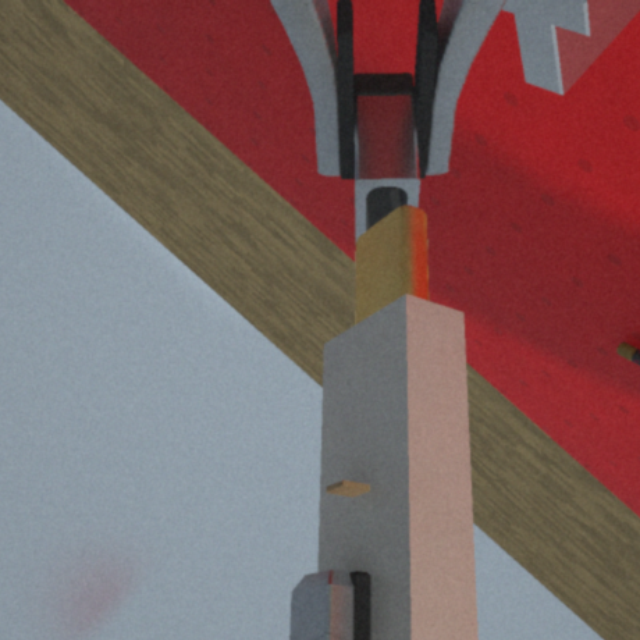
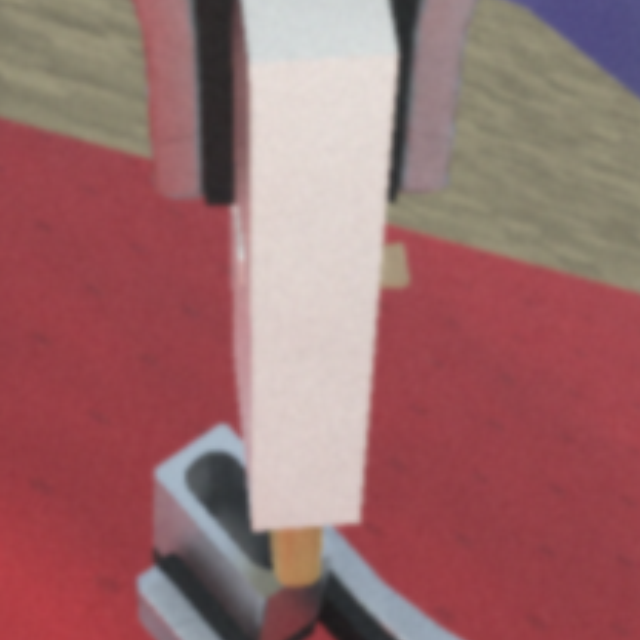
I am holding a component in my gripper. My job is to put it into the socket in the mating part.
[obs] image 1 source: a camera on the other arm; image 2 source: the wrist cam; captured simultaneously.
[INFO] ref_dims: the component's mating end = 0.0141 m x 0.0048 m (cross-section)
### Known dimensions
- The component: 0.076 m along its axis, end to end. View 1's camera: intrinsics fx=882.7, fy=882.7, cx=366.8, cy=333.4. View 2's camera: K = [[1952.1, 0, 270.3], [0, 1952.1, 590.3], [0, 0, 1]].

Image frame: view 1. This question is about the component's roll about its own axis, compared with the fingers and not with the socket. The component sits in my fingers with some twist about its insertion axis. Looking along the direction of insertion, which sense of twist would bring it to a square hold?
Clockwise
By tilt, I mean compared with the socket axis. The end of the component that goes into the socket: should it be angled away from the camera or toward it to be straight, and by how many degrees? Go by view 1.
Away from the camera, 7°
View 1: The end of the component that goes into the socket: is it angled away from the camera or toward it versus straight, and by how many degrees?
Toward the camera, 7°
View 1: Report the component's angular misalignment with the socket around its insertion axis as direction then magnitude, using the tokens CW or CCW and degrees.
CW 34
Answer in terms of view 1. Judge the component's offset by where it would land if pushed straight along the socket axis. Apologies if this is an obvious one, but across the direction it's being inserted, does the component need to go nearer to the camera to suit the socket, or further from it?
further
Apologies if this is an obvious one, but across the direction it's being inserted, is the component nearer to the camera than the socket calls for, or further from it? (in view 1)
nearer
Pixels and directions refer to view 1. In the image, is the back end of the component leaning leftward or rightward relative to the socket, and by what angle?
Leftward, 2°
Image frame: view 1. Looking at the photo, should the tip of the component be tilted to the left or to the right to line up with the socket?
To the left.
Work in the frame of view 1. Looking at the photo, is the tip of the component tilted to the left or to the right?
To the right.
